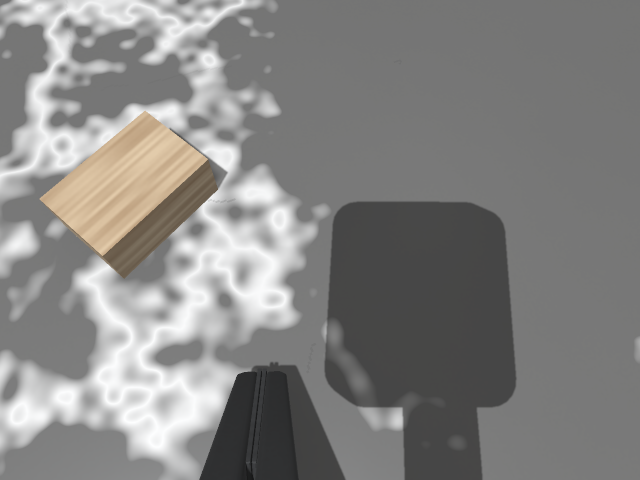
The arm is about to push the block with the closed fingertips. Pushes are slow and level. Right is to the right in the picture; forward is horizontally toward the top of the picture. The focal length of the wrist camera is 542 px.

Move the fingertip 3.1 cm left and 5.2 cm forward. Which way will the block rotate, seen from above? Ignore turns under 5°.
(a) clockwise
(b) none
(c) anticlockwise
c

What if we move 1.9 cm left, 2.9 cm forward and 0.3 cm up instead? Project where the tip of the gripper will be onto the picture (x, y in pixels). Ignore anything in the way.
(178, 245)

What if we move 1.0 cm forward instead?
(265, 333)

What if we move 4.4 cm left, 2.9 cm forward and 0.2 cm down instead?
(70, 254)

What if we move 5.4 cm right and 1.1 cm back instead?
(544, 444)

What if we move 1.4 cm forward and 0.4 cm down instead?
(267, 321)

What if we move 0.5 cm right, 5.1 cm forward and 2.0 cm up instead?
(287, 112)
